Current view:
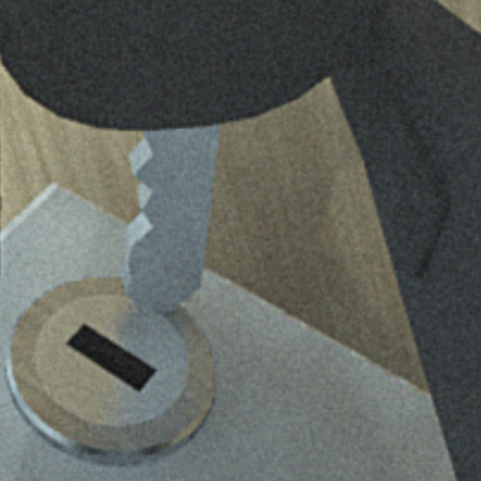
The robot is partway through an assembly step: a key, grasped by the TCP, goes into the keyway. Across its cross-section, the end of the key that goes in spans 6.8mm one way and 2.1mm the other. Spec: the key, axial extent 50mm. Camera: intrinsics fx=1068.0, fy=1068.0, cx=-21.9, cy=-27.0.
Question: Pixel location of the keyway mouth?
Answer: [110, 357]

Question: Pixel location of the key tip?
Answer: [156, 302]

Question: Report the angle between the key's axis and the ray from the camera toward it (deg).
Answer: 37.2 deg

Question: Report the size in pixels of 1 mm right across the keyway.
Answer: 12.0

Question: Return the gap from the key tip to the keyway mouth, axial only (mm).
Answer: 0 mm

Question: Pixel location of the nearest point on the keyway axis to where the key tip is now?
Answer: [110, 355]

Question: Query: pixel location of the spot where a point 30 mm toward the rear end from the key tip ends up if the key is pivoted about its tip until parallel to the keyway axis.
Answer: [186, 33]

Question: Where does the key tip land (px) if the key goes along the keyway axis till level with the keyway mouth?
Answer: [156, 304]

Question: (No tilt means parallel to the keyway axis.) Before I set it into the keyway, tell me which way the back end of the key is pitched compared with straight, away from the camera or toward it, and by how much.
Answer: Toward the camera by 1.9°

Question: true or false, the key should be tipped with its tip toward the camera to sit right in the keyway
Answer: true

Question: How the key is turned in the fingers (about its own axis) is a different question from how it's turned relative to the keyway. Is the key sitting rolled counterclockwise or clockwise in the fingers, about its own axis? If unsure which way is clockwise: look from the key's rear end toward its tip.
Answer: Counterclockwise

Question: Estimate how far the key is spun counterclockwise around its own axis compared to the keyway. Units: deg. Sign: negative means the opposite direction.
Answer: +43.4

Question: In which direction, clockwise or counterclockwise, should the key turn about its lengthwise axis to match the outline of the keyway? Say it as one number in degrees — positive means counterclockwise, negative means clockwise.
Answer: -43.4

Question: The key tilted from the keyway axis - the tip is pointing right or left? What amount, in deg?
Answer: Right, 1.0 deg

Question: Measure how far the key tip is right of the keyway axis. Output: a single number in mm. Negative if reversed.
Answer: +3

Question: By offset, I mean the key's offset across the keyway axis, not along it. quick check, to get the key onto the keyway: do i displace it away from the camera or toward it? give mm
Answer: toward the camera, 6 mm

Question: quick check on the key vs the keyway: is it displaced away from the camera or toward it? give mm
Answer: away from the camera, 6 mm
